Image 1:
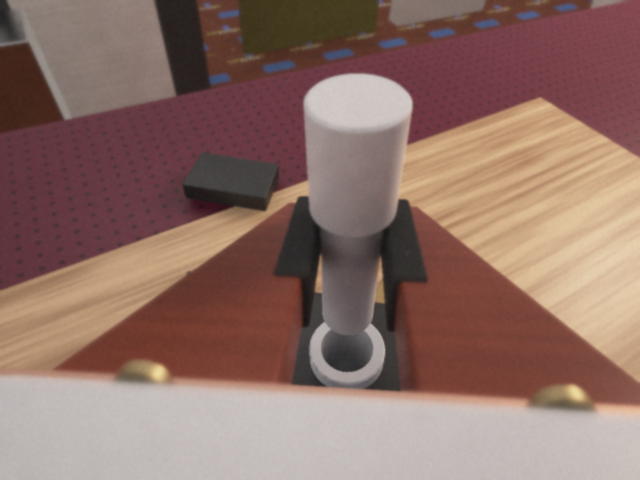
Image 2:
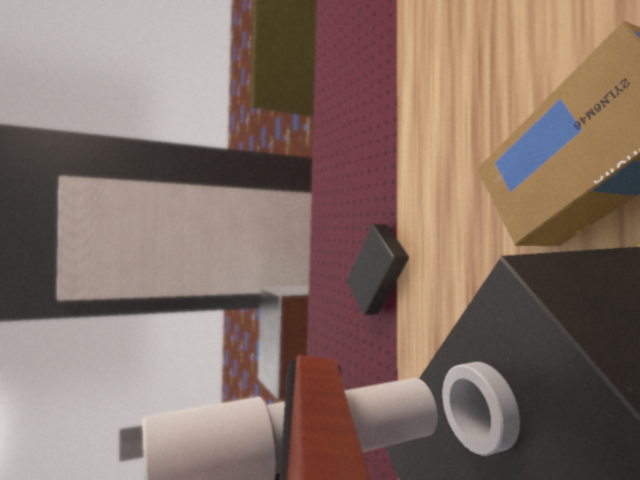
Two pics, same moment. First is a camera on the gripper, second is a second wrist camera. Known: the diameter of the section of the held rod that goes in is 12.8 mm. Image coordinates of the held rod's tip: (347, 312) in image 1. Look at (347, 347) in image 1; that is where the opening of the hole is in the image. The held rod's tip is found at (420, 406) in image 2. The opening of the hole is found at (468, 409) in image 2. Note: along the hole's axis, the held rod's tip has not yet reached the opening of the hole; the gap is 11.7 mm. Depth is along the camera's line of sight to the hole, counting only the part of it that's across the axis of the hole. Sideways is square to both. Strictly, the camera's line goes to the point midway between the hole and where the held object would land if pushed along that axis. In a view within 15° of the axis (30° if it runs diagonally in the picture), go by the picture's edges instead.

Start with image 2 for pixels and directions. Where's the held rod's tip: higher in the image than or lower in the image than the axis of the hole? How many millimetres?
higher, 2.9 mm
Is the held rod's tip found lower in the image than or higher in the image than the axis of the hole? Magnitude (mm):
higher, 2.9 mm
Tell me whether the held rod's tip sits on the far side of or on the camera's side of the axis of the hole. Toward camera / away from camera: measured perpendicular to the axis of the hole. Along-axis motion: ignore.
far side
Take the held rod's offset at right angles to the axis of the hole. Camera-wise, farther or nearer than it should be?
Farther
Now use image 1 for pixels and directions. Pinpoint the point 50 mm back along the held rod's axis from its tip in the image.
(355, 153)
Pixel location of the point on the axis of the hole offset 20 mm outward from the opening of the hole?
(348, 306)
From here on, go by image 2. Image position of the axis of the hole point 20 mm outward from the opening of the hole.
(397, 425)
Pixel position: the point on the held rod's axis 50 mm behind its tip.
(201, 453)
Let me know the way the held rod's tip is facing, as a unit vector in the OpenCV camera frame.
[0.92, -0.03, 0.38]
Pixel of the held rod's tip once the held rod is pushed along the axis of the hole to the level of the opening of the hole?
(460, 397)
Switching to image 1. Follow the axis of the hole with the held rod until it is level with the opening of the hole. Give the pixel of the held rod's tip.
(346, 335)
